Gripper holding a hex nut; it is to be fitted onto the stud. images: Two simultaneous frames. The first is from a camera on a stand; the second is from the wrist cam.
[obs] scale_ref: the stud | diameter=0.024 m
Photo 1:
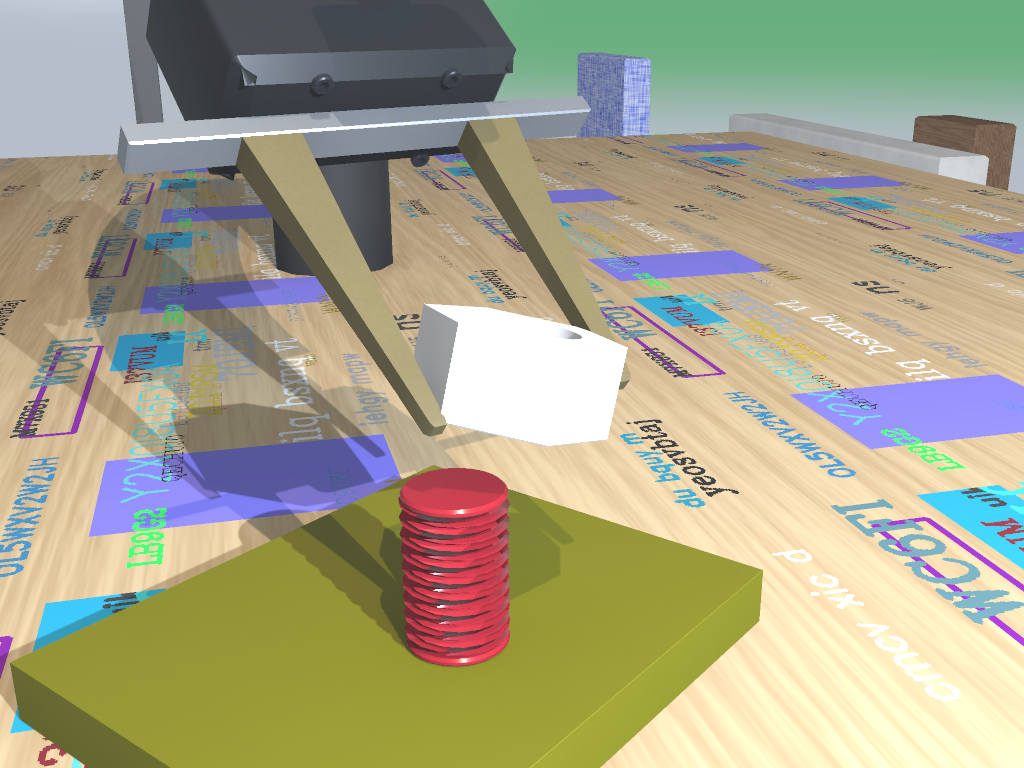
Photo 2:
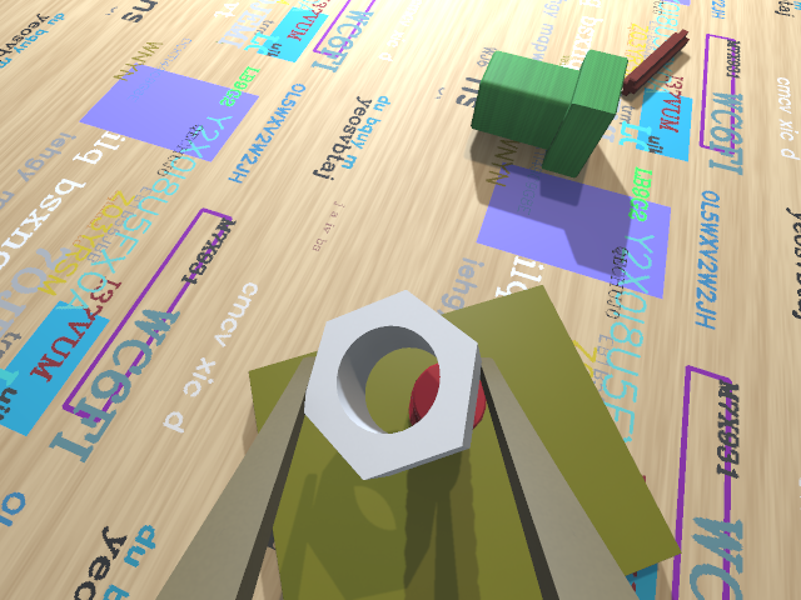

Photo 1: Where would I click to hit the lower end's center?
x=505, y=417
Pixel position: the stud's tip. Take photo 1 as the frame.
x=453, y=488
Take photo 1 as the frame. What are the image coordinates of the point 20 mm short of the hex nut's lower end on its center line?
x=524, y=327
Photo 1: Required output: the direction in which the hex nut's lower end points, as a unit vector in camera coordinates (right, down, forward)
[-0.20, 0.97, 0.17]
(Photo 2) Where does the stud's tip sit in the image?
x=449, y=397
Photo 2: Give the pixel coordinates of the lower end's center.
x=407, y=390
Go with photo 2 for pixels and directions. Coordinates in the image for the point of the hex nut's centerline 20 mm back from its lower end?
x=387, y=377
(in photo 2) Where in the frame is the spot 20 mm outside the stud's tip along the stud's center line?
x=459, y=385
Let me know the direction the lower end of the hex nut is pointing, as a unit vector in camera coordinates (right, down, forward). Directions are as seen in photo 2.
[0.26, 0.37, 0.89]
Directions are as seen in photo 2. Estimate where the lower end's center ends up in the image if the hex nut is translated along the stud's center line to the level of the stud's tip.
x=406, y=398
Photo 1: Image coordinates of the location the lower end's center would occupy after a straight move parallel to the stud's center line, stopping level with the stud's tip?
x=506, y=473
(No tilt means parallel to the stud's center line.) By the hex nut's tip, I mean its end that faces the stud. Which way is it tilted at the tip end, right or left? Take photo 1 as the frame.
left
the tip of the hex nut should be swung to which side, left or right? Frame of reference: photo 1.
right
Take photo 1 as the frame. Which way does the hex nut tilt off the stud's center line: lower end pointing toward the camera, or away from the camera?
Toward
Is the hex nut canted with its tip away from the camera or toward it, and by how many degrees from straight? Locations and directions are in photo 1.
Tip toward the camera, 9°
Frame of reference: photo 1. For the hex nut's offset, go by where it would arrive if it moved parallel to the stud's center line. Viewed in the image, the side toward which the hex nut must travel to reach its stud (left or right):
Left
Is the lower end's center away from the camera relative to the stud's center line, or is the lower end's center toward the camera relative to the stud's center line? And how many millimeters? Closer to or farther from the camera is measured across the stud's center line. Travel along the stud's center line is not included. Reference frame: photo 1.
Away, 7.5 mm
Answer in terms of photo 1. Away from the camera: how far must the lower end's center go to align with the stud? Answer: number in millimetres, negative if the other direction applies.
-7.5
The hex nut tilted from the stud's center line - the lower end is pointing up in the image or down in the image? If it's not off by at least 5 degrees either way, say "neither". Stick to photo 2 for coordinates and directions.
neither
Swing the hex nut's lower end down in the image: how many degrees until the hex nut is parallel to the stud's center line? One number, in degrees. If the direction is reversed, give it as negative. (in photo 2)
1
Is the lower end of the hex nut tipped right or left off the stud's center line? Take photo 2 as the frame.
Right
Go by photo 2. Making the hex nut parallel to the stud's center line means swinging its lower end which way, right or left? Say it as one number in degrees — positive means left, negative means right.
15
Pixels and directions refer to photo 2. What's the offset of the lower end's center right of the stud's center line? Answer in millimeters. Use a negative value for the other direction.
-13.6
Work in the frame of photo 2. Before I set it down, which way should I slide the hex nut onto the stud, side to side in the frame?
Right
